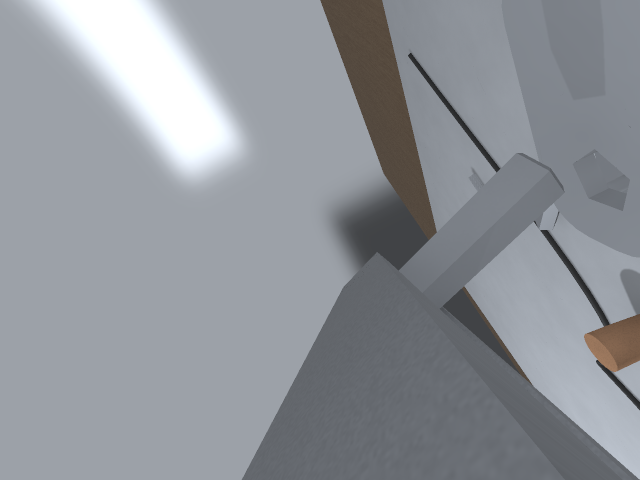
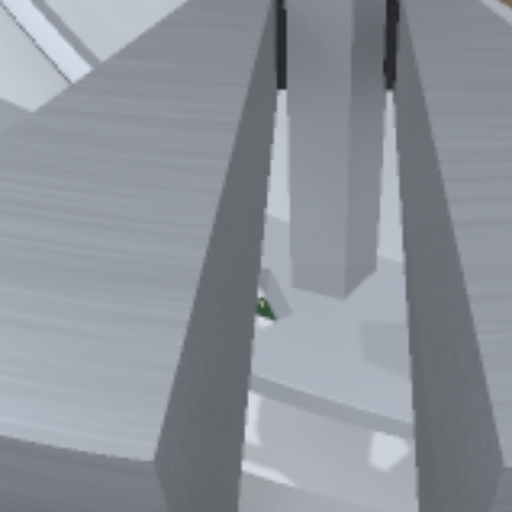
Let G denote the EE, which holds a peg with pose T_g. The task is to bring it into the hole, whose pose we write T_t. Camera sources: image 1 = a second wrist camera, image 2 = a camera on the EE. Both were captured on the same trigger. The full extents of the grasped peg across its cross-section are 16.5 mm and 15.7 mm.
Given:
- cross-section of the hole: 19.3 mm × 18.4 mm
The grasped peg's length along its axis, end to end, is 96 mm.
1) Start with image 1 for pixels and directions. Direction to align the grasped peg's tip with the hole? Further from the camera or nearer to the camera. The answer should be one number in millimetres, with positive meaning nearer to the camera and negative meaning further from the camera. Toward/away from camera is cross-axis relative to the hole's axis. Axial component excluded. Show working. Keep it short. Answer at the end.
Image 1: tip at [539, 170], hole at [600, 180]
Image 2: tip at [330, 272], hole at [245, 295]
Let g be the gap along the axis, d the offset away from image 1's camera, and s the offset downward in image 1
s ≈ -10.1 mm
In image 1 it looks 9.5 mm out along the axis: 0.86 g + 0.52 d + 0.02 s = 9.5
In image 2 it looks 11.8 mm across the axis (right is positive): -0.67 d - 0.74 s = 11.8
Solving: g = 15.2 mm, d = -6.5 mm
Answer: -6.5

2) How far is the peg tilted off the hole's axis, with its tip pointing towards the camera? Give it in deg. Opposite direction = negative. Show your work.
If it were straight, the peg would be seen about 64° from end-on
It's seen about 74° from end-on
Its tail end leans 74 - 64 = 10° further from the camera, so its tip points nearer to the camera
Answer: 10

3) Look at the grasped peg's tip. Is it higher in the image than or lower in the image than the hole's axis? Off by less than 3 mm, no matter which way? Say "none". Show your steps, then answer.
Tip at [539, 170], hole at [600, 180]
Gap along the axis ≈ 15.3 mm
Pushed straight in, it lands at [593, 143]
Its miss has a component of 37.0 px toward the top of the picture
Scale that way ≈ 3.67 px/mm
Offset = 37.0 / 3.67 = 10.1 mm
Answer: Higher

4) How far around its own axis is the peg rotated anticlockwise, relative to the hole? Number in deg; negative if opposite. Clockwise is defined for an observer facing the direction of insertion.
7

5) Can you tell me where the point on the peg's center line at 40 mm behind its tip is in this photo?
[435, 270]

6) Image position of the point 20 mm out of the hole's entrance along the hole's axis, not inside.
[533, 213]

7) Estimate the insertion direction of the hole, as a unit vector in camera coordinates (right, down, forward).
[0.88, -0.46, -0.12]

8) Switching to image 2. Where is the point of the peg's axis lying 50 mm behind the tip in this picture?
[333, 61]

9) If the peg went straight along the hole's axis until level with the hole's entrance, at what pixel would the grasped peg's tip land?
[301, 315]

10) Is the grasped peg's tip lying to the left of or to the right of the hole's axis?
Right

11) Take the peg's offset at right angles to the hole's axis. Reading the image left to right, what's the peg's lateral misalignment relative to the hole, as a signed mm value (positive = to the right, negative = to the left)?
+11.6 mm
